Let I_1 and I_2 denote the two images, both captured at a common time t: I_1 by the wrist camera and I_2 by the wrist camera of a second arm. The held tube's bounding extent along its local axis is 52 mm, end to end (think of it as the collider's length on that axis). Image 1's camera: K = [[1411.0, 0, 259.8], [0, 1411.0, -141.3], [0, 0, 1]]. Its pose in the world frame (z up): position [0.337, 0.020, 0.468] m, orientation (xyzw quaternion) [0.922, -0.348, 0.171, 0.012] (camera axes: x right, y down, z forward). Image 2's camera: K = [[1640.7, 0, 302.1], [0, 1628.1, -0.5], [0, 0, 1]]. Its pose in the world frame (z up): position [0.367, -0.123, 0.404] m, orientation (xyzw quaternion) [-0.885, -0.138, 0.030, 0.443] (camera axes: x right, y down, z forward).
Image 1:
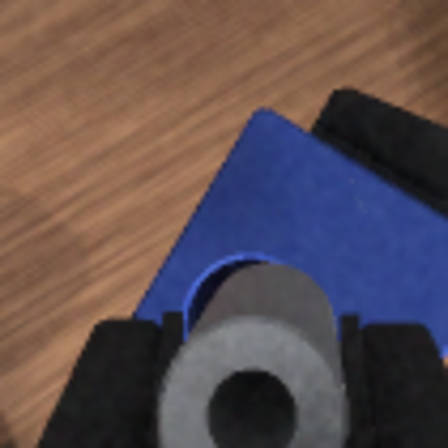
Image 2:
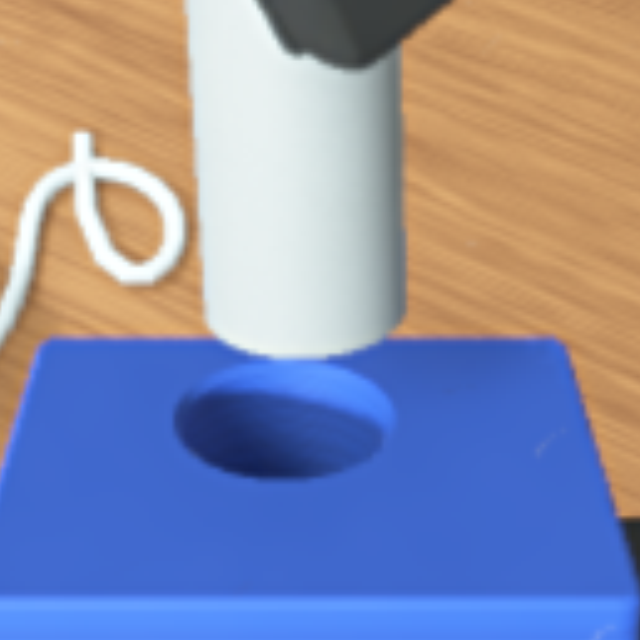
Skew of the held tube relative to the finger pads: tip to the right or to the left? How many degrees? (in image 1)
2° right
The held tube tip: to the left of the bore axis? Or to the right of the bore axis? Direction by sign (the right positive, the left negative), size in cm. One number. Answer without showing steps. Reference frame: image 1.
+0.24
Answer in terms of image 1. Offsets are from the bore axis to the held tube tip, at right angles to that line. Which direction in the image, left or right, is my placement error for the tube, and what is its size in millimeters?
Right, 2.4 mm
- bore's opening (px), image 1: (250, 325)
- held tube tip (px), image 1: (270, 330)
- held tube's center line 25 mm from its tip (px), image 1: (263, 363)
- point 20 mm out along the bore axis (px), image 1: (248, 344)
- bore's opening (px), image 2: (284, 416)
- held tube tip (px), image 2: (306, 307)
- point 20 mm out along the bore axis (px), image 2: (283, 174)
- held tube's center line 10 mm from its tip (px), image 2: (300, 180)
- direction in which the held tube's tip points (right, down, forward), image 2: [0.04, 0.96, 0.29]
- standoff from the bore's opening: 1.02 cm
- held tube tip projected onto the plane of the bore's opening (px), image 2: (306, 429)
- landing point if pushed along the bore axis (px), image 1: (270, 321)
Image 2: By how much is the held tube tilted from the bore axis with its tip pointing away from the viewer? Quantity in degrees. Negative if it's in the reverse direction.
-1
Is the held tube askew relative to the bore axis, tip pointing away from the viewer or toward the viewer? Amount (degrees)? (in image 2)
1° toward
